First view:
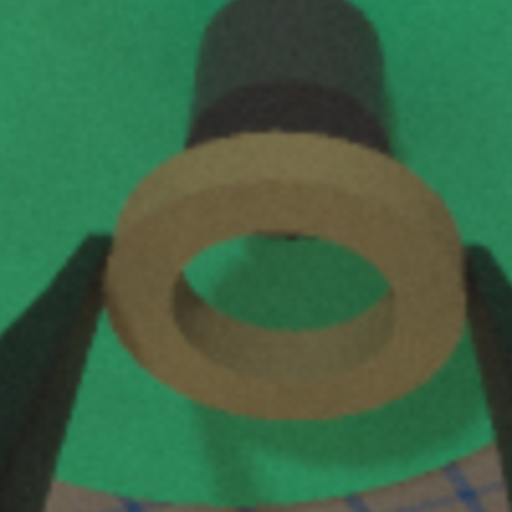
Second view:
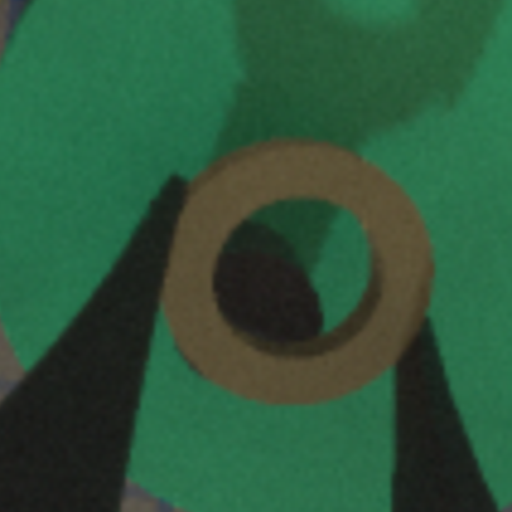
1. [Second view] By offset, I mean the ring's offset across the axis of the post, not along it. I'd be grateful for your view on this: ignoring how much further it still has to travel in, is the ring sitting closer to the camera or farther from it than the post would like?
closer
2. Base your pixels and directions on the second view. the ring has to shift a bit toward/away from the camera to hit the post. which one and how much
away, 6.7 mm
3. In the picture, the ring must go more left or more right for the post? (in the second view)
More left
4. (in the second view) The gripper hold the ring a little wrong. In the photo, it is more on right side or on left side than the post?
Right side
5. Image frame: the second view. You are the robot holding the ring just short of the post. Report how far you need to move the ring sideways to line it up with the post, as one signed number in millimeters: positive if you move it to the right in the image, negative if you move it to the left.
-7.8 mm
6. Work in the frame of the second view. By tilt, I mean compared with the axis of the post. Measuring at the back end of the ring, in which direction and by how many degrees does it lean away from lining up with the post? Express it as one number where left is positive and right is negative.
-4°
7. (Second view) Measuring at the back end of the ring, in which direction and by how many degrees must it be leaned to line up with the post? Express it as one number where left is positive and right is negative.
+4°
